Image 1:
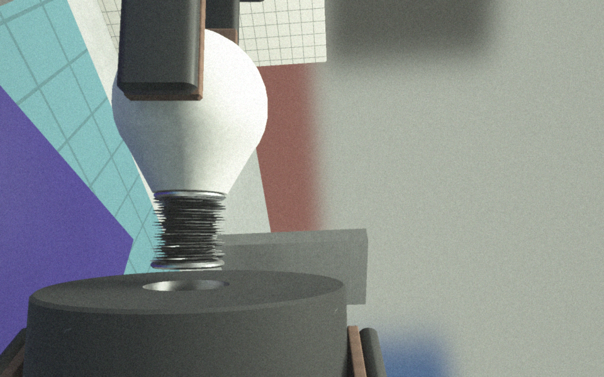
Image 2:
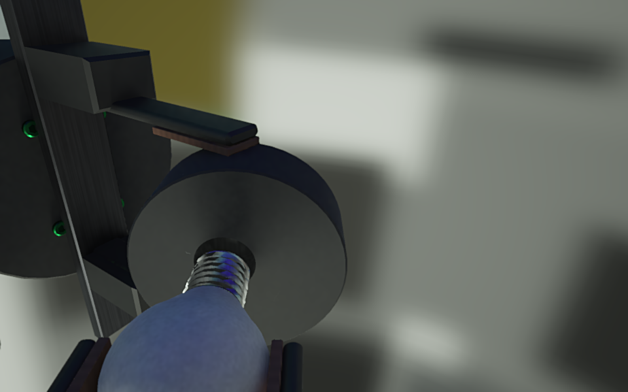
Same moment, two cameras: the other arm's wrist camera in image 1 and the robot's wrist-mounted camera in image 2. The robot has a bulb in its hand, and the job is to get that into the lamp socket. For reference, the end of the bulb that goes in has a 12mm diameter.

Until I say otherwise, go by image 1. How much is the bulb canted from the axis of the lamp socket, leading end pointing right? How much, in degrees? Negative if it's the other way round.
0
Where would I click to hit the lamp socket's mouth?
(187, 284)
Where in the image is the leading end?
(188, 266)
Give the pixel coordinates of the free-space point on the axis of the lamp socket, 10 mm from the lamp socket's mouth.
(189, 222)
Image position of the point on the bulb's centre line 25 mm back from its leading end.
(193, 117)
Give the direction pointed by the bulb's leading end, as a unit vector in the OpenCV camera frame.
[0.00, 0.99, -0.12]
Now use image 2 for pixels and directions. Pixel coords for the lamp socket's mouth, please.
(224, 263)
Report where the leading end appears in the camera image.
(222, 271)
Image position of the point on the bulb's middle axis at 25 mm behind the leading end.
(192, 369)
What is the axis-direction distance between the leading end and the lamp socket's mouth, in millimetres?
2.9 mm
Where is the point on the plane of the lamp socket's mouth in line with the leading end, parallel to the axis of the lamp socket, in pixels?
(224, 263)
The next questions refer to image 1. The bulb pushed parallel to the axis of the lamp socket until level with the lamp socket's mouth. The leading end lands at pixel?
(187, 284)
